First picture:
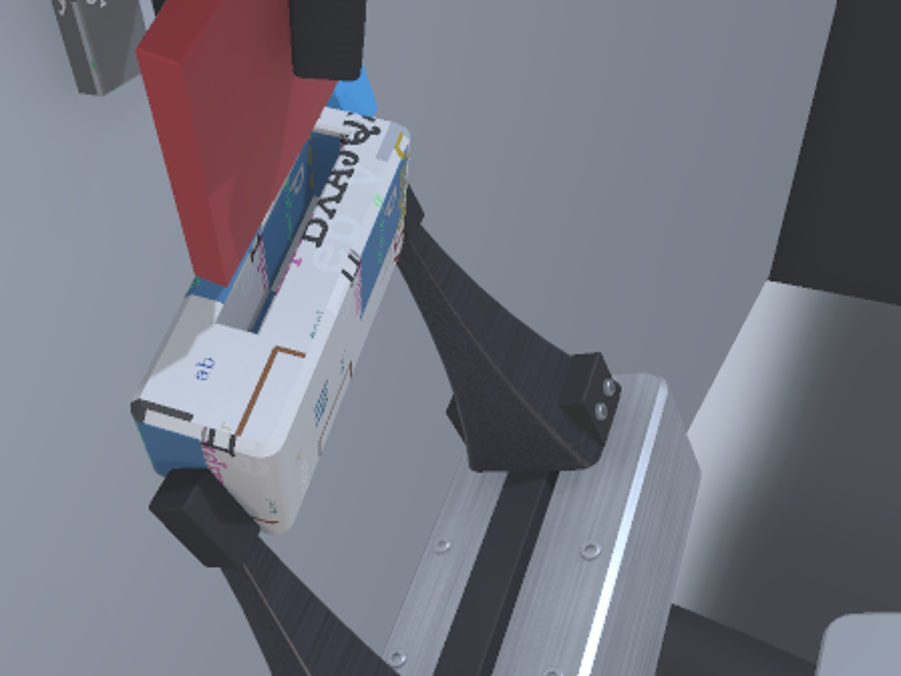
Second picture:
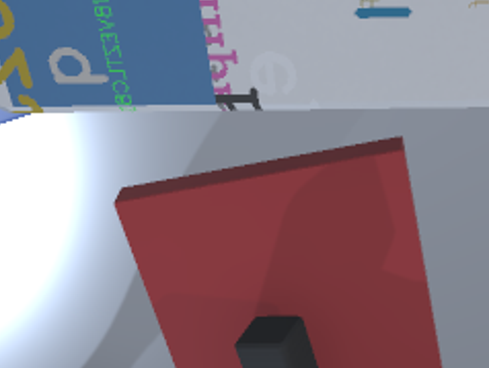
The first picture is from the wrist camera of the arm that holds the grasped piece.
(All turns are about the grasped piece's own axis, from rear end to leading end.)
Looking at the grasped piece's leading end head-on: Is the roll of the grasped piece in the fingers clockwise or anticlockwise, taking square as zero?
Anticlockwise

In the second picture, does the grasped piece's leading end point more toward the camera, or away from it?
Toward
